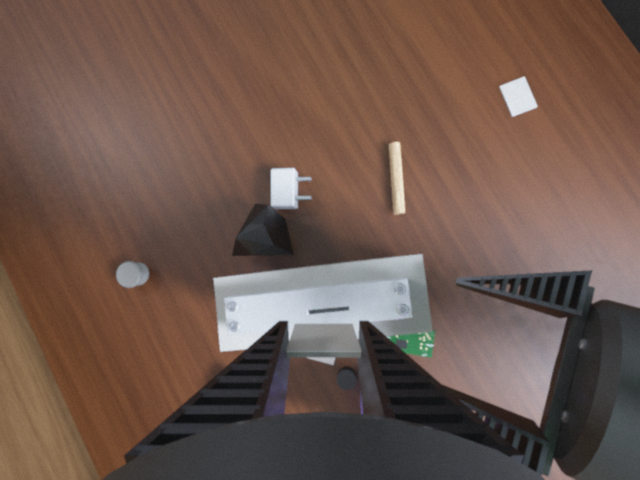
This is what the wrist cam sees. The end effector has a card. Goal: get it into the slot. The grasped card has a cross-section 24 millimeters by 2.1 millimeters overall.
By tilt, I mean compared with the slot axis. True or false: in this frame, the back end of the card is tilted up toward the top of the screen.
False
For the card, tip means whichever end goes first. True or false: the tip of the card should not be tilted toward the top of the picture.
True
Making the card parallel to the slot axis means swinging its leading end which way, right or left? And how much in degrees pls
Right, 6°
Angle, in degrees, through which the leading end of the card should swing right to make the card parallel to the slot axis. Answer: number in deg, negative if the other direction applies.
+6
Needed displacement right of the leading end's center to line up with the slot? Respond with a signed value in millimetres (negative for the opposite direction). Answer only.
-3.6
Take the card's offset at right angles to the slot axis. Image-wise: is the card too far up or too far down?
Too far up
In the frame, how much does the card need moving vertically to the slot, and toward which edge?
2.5 mm, toward the bottom edge
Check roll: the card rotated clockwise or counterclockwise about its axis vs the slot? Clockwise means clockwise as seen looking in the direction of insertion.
Clockwise
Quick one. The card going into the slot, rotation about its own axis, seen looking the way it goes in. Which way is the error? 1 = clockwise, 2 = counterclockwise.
1
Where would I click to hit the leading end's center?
(323, 325)
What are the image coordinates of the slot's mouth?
(328, 310)
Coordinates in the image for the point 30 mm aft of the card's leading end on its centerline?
(323, 352)
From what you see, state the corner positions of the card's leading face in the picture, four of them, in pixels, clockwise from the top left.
(294, 323), (352, 323), (352, 328), (294, 328)
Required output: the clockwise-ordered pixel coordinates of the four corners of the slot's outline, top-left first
(307, 310), (348, 306), (349, 310), (308, 314)
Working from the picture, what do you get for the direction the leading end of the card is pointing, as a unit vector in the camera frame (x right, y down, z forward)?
[0.00, -0.03, 1.00]
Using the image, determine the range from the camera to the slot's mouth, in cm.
19.7 cm
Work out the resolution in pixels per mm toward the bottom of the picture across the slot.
1.7
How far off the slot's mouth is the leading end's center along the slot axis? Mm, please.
Unclear when looking along the axis: probably 46 to 67 mm. A look from the side would help.
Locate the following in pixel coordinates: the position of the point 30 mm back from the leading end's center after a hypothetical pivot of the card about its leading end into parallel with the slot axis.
(313, 344)
